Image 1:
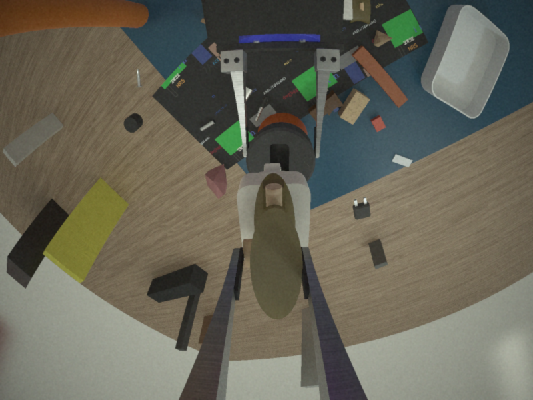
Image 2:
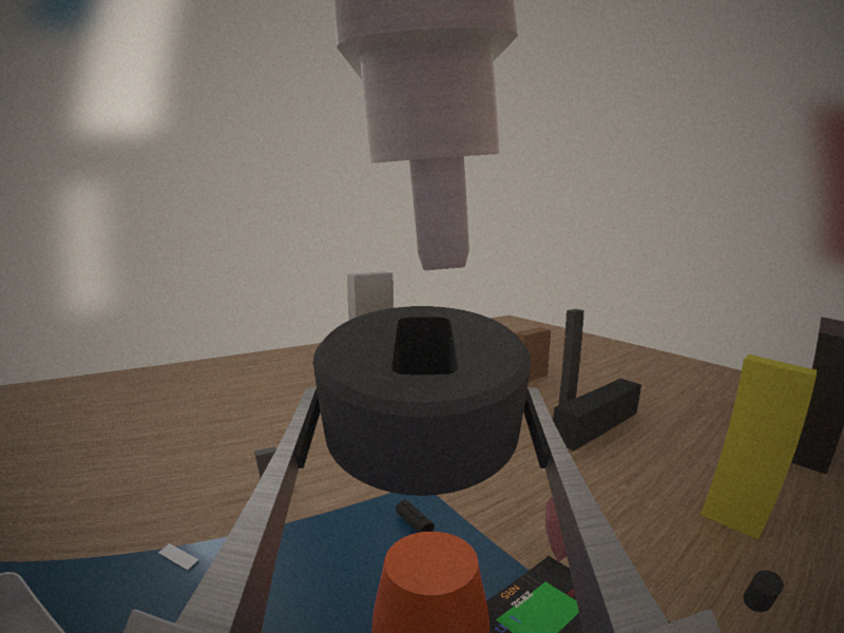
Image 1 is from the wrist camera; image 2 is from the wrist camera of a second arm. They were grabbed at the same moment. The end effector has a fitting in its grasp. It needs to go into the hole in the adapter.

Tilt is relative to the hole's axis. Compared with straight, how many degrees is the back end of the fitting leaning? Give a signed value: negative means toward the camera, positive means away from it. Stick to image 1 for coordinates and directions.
-2°
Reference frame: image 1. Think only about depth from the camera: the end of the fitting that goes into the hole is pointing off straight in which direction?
Away from the camera
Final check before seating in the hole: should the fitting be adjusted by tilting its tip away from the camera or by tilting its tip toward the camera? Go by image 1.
It should be adjusted by tilting its tip 2° toward the camera.
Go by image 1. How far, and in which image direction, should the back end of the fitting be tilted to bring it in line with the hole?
5° to the left
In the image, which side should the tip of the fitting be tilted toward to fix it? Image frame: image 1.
Right
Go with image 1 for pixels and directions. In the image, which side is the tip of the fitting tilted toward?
Left
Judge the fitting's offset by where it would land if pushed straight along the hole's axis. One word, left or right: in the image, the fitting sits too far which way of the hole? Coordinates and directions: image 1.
left
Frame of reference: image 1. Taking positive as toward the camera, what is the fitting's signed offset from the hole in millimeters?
-5 mm
